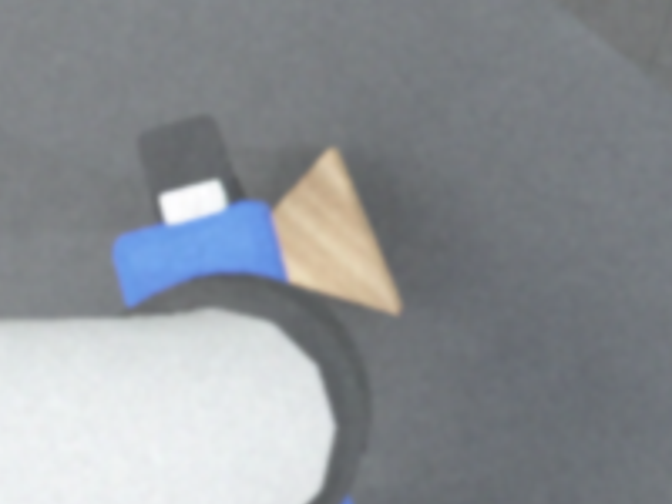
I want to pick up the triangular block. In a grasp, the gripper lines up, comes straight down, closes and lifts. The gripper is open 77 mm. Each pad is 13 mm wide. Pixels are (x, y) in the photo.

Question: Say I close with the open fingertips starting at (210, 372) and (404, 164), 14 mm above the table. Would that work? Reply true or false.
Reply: true
